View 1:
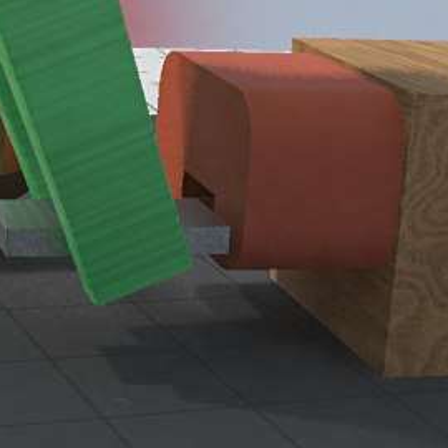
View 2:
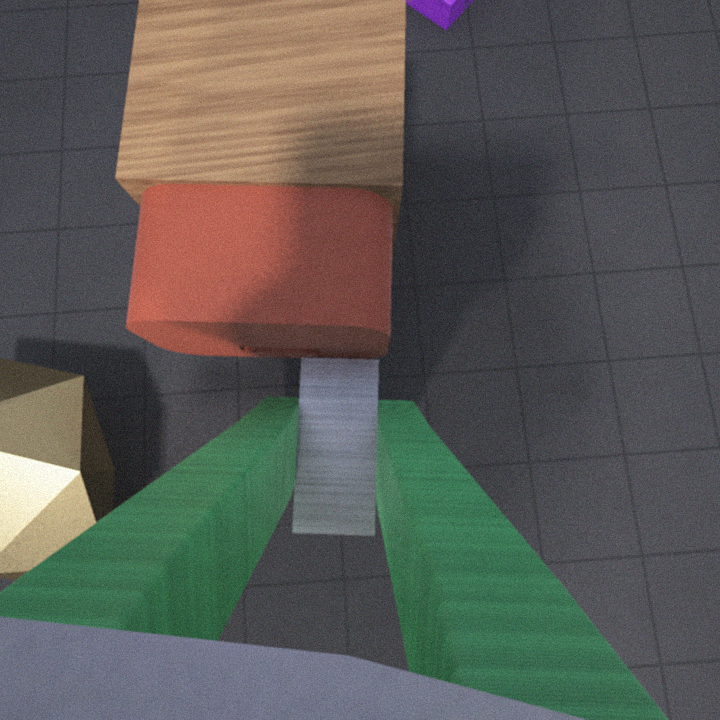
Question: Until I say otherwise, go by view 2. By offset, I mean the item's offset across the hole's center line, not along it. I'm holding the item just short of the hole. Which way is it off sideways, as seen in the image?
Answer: Right.
